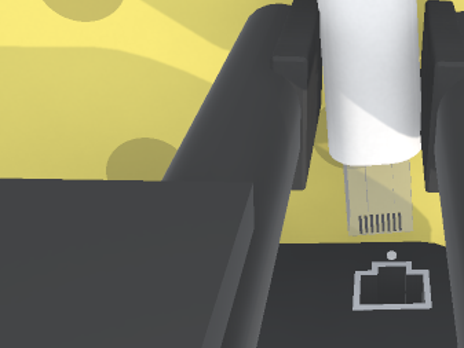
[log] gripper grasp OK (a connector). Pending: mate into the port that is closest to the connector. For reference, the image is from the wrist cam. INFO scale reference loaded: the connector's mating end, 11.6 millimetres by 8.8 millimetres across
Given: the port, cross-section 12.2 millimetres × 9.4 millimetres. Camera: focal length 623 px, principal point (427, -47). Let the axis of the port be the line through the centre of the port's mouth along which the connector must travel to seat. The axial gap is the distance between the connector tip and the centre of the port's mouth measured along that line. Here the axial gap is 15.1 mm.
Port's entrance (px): (392, 289)
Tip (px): (381, 223)
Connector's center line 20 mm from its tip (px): (374, 121)
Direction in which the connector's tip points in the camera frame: [0.04, 0.98, 0.18]
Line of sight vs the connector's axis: 57 degrees
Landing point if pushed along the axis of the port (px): (379, 291)

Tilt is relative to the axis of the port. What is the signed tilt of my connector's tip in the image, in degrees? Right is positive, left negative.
4°

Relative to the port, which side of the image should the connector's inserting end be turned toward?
Left

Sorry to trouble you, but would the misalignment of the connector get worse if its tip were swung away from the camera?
No

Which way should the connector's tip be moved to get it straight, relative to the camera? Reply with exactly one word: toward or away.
away

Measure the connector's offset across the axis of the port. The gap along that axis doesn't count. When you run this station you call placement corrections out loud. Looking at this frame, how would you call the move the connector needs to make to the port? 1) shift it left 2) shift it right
2
